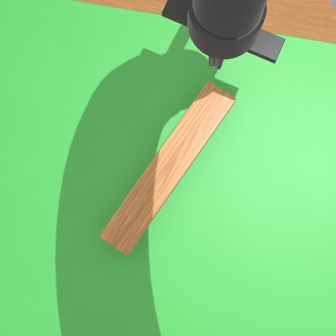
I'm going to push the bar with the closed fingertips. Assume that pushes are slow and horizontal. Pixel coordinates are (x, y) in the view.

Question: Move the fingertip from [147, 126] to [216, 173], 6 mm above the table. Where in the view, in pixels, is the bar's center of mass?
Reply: [168, 167]

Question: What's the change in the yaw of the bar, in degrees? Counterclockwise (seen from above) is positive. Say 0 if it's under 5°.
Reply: -36
